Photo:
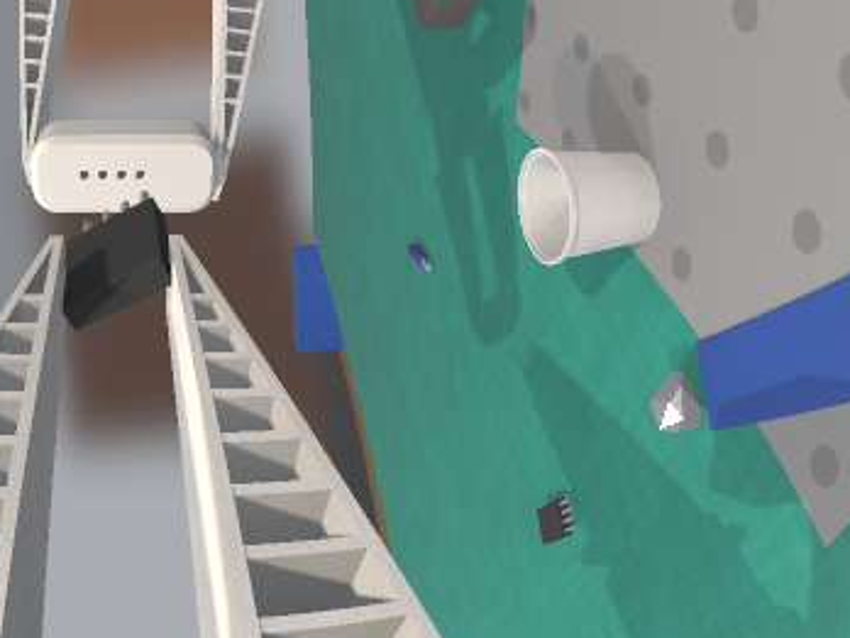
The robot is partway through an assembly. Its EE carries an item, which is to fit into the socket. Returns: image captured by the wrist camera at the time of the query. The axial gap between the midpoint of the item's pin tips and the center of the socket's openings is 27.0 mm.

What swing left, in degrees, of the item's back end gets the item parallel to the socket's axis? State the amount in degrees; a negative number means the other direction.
0

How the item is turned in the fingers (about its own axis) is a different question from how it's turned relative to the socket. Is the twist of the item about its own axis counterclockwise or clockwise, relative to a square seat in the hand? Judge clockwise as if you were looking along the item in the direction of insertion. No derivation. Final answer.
counterclockwise

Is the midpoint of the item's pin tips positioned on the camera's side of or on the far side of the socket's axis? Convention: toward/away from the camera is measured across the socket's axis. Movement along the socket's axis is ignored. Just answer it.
camera's side

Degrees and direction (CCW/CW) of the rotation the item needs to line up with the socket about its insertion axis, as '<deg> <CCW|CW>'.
30 CW

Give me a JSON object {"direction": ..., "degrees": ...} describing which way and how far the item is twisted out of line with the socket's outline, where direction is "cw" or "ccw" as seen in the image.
{"direction": "ccw", "degrees": 30}
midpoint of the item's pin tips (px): (116, 209)
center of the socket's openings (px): (112, 175)
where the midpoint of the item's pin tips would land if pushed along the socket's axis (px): (115, 168)
